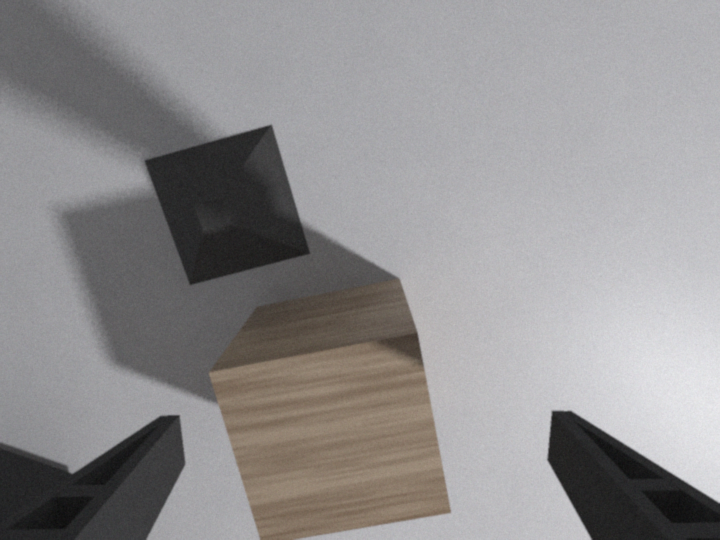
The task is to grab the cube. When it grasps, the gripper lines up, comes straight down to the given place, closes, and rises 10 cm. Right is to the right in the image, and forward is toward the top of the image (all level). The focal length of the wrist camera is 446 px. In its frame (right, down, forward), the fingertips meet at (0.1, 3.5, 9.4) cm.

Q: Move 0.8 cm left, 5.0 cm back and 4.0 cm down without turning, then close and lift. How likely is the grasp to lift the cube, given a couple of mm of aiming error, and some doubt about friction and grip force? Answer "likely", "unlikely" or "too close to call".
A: unlikely

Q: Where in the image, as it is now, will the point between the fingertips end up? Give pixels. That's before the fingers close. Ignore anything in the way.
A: (339, 500)

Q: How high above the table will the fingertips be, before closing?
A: 2.7 cm
